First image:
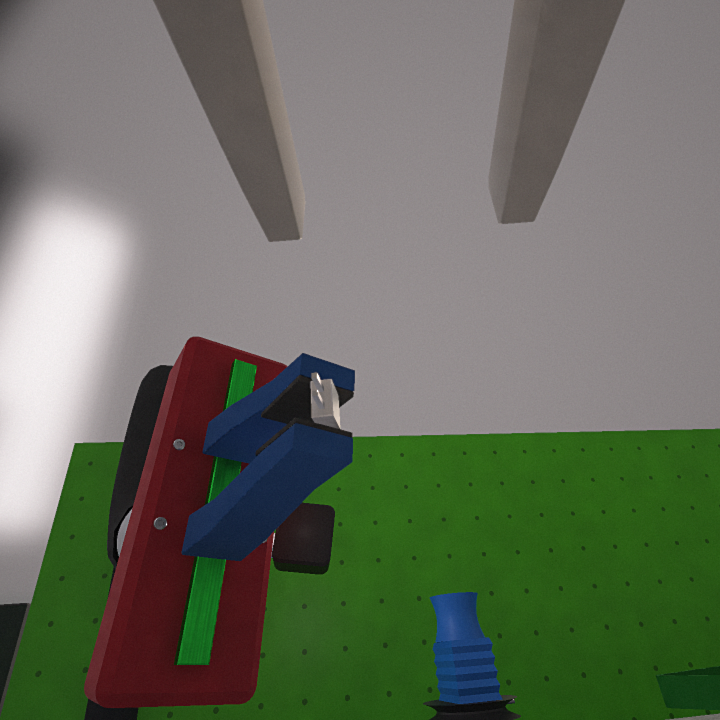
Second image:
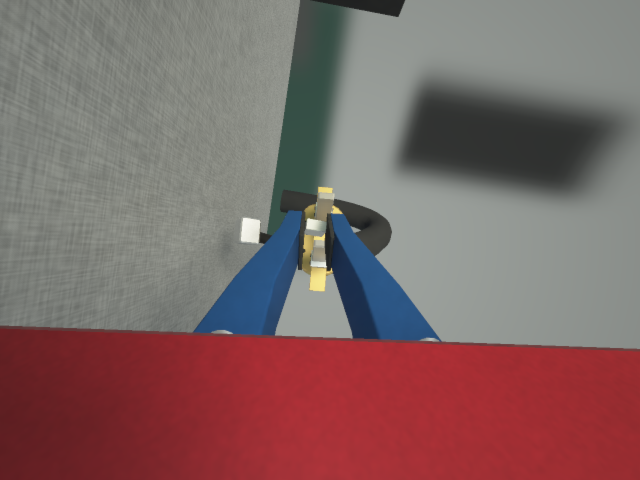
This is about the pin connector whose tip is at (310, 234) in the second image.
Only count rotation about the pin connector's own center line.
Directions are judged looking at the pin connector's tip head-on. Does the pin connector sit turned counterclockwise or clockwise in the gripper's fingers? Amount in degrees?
5° counterclockwise
